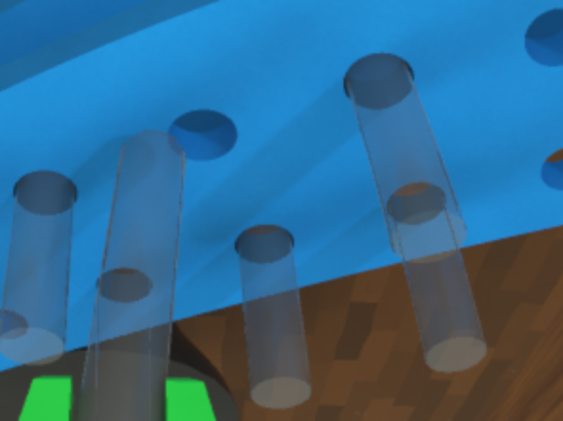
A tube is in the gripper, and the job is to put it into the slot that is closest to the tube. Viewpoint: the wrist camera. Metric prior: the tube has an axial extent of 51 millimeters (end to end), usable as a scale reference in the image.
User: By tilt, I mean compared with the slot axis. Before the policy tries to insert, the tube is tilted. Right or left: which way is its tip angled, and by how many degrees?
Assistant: Right, 5.1 degrees
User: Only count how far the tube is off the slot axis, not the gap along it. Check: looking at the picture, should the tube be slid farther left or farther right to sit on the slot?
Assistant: Farther right
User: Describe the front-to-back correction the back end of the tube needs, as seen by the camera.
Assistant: Leaning away from the camera
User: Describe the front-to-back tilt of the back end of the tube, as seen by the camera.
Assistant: Leaning toward the camera
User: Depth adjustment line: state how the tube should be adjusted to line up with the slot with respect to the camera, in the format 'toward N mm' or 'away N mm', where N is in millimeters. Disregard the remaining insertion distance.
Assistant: away 1 mm
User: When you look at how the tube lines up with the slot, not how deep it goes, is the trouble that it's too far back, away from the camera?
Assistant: No
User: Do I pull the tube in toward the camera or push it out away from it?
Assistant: Push it out away from the camera, 1 mm.
